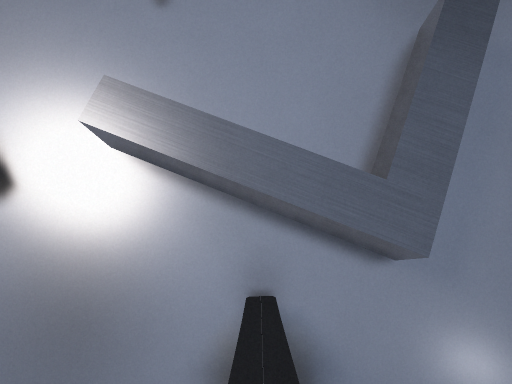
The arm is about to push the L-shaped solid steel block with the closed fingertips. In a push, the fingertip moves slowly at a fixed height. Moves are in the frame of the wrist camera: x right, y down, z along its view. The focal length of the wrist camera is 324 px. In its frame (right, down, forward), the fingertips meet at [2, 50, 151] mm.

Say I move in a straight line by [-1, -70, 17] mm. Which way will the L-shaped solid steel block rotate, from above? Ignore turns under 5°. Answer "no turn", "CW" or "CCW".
CW
